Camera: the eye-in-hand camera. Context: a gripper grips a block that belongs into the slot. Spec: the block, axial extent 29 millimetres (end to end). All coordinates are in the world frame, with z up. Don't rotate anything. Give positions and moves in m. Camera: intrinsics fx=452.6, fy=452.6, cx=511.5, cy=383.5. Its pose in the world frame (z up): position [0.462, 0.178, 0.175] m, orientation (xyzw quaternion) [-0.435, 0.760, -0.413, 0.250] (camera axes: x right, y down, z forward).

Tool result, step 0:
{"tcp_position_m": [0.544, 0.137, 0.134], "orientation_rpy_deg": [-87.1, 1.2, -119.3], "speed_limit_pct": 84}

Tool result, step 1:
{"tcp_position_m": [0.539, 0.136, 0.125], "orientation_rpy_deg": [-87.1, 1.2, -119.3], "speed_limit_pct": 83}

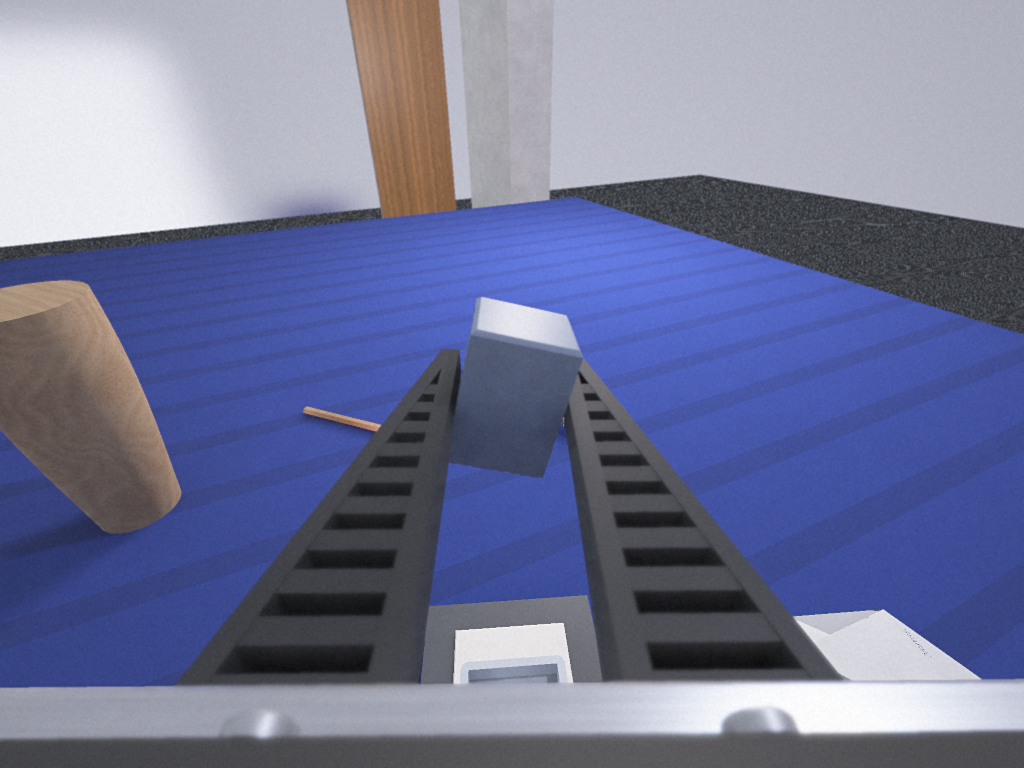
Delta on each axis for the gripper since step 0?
[-0.005, -0.001, -0.009]

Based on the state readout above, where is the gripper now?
[0.539, 0.136, 0.125]

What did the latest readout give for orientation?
[-87.1, 1.2, -119.3]

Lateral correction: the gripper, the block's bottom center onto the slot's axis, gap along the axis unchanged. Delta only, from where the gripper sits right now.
[-0.020, 0.008, 0.000]
